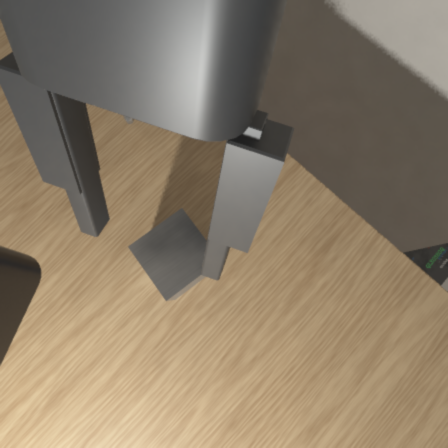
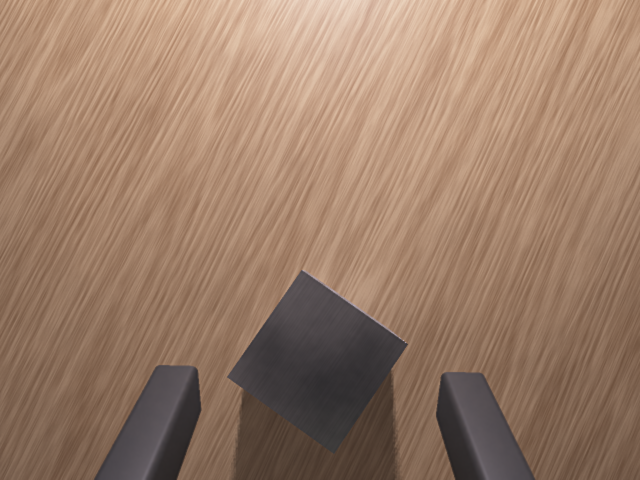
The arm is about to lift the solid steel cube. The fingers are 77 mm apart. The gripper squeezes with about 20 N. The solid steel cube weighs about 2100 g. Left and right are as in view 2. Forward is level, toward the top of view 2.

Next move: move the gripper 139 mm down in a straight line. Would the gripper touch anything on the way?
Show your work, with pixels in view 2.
Path of the gripper's tip: (318, 391) to (320, 336)
Height above the table: 148 mm to 9 mm
After 81 mm, a finger hits the solid steel cube at (235, 364).
Answer: Yes.
